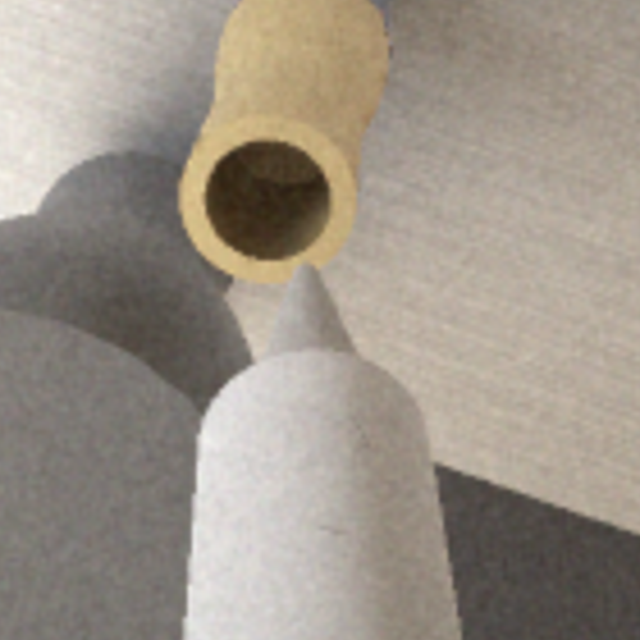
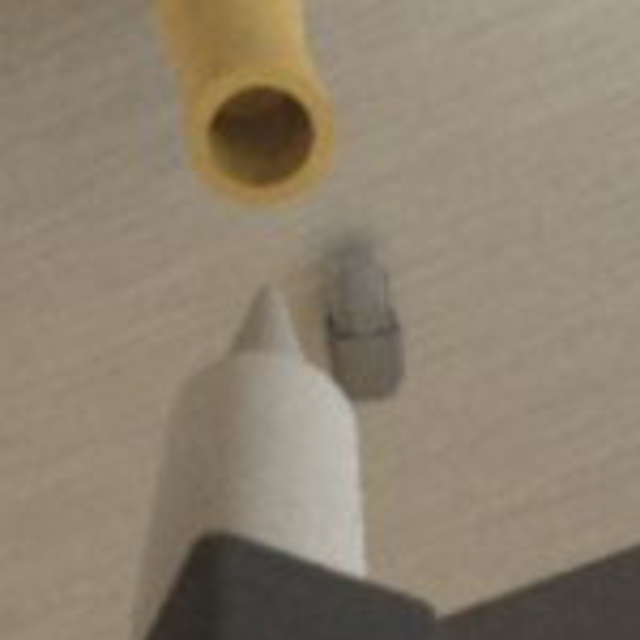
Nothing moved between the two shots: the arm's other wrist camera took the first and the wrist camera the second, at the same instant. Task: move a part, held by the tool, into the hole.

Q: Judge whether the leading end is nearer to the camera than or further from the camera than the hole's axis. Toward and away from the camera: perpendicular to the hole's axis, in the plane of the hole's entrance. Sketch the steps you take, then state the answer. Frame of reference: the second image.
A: The second image: leading end at (268, 293), hole at (260, 137)
The first image: leading end at (306, 274), hole at (267, 200)
Let g be the gap along the axis, d the offset away from the second image's camera, and s the offset to the right in the second image
s ≈ -2.9 mm
In the second image it looks 14.1 mm out along the axis: 0.36 g + 0.93 d + 0.03 s = 14.1
In the first image it looks 4.7 mm out along the axis: 0.33 g - 0.91 d - 0.27 s = 4.7
Solving: g = 26.1 mm, d = 5.2 mm
=> further

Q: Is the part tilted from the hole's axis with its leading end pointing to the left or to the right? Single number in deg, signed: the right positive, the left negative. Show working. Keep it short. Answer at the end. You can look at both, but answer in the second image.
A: Leading end at (268, 293)
30 mm back along its center line: (257, 477)
If it were straight, that would be at (309, 484)
The difference has a component of 48.9 px to the left
At about 13.96 px/mm, that's 48.9 / 13.96 = 3.5 mm
Its rear end leans asin(3.5 / 30) = 7° that way, so its leading end points to the right
=> 7

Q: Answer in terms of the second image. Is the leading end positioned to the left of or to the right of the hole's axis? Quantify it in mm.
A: 2.9 mm left

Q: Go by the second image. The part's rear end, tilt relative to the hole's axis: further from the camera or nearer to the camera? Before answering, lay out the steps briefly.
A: If it were straight, the part would be seen about 28° from end-on
It's seen about 26° from end-on
Its rear end leans 28 - 26 = 2° nearer to the camera, so its leading end points further from the camera
=> nearer
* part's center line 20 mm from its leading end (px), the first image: (312, 414)
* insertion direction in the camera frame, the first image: [0.05, -0.33, 0.94]
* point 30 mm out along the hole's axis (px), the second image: (292, 256)
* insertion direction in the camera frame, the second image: [-0.02, -0.39, 0.92]
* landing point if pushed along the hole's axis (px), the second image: (245, 184)
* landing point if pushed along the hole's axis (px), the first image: (322, 171)

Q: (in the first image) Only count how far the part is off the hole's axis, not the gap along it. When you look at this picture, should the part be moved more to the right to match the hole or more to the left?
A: left

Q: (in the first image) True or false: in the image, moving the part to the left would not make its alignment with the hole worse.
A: True

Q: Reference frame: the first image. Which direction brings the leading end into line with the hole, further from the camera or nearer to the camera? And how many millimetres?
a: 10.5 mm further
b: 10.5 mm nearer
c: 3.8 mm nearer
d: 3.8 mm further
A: d

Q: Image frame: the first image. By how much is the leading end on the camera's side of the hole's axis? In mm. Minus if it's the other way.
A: 3.8
